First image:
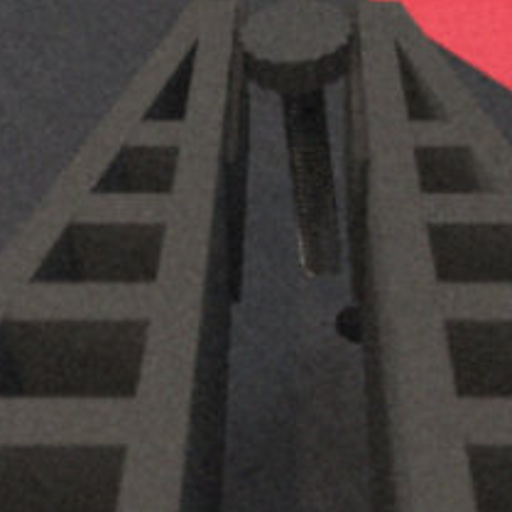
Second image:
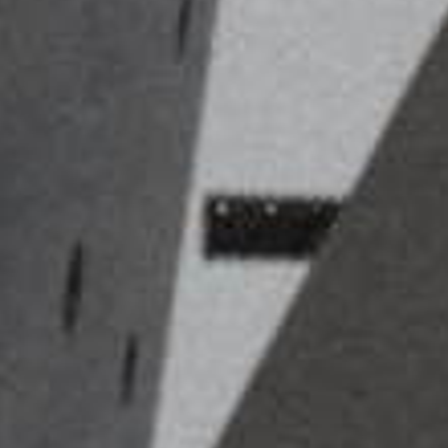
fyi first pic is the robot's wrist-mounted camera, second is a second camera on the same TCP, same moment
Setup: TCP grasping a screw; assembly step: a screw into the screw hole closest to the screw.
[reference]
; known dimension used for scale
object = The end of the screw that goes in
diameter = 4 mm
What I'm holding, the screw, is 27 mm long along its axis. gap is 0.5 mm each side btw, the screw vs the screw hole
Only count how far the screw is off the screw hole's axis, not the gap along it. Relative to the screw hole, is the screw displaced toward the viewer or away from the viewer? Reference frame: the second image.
Toward the viewer
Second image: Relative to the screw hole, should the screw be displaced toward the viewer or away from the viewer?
Away from the viewer
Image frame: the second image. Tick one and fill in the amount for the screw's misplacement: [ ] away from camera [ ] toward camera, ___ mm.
Toward camera, 1.3 mm
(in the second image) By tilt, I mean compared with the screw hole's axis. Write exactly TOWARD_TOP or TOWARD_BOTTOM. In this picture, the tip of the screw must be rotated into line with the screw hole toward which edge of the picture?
TOWARD_TOP
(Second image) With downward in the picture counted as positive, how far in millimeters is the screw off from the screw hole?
-3.9 mm
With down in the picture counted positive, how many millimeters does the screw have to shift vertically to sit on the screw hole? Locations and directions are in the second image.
3.9 mm
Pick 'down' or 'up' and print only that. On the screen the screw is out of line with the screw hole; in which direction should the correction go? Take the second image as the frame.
down
